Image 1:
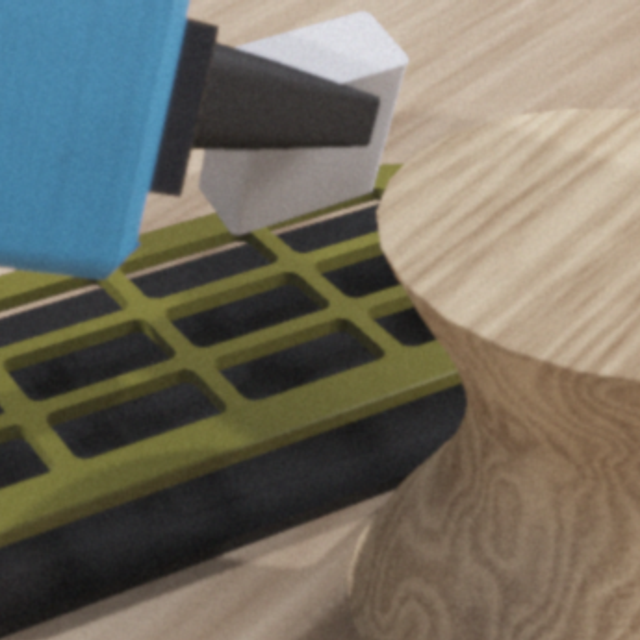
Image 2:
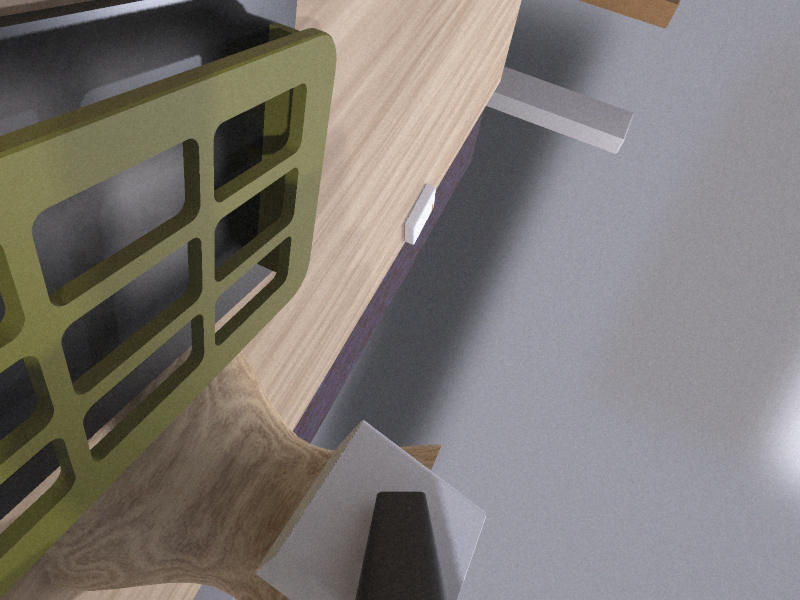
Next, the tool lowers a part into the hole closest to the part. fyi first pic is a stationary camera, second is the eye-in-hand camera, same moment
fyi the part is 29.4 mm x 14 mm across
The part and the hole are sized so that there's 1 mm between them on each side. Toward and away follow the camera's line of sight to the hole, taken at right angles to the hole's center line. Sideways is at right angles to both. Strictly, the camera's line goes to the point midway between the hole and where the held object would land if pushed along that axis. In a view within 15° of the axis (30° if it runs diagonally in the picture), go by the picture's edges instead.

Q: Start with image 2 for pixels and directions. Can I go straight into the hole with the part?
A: Not yet. Swing the part's back end 9° up in the image and 14° towards the camera, pivoting on its leading end. Move the part 4 mm up in the image and 2 mm away from the camera. Then guide it straight in.
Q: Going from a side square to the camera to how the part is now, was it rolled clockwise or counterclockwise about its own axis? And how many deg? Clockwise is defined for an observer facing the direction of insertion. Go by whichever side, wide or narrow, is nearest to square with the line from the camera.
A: Clockwise, 27°
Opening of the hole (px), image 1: (299, 358)
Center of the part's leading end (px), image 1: (286, 187)
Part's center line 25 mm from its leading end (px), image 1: (309, 78)
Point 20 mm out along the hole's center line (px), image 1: (302, 269)
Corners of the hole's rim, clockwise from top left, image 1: (207, 360), (345, 315), (391, 355), (249, 404)
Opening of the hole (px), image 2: (152, 383)
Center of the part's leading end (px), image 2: (312, 491)
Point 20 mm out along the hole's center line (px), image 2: (238, 428)
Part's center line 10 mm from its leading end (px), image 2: (356, 524)
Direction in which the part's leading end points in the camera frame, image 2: [-0.80, -0.61, -0.01]
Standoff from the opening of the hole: 39 mm
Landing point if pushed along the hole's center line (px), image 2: (136, 398)
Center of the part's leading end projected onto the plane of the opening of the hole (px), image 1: (281, 364)
